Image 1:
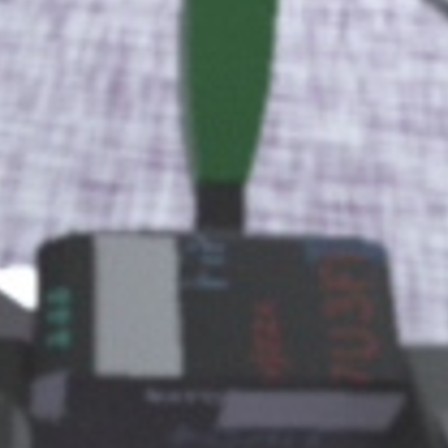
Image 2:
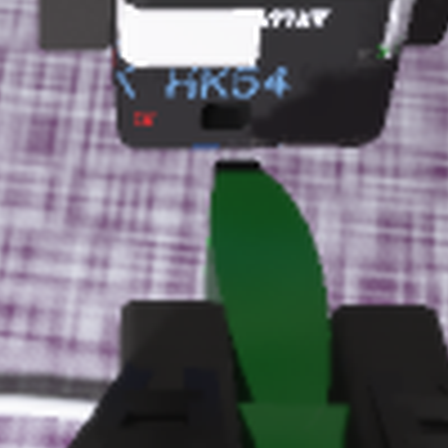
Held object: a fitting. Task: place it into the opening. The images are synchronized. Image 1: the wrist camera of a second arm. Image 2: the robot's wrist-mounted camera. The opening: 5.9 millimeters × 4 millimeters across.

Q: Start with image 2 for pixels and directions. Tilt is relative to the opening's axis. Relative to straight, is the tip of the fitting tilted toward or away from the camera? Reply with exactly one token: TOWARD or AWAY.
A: AWAY
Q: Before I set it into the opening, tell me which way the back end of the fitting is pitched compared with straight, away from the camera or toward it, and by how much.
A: Toward the camera by 12.6°
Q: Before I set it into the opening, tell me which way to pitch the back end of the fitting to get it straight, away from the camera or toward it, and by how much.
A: Away from the camera by 12.6°
